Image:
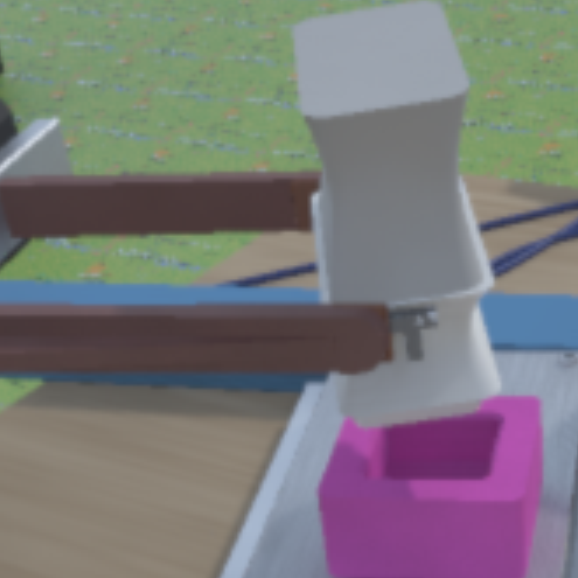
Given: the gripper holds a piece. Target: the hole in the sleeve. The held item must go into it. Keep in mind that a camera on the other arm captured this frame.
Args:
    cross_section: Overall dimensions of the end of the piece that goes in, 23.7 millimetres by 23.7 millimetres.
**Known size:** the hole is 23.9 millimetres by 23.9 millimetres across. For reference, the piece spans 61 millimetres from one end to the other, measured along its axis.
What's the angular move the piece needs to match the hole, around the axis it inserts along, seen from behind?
15 degrees clockwise

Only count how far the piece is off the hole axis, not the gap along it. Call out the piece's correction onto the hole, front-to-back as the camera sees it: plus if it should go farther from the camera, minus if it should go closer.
+2.4 mm

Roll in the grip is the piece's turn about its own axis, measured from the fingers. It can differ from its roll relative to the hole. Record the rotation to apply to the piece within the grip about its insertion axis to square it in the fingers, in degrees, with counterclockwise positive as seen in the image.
-20°

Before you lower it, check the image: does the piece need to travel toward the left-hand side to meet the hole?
No

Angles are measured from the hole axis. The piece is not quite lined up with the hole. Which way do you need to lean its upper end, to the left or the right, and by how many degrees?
To the right, 2°

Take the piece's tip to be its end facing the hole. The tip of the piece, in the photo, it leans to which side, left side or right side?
right

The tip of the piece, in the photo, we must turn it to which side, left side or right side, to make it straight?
left
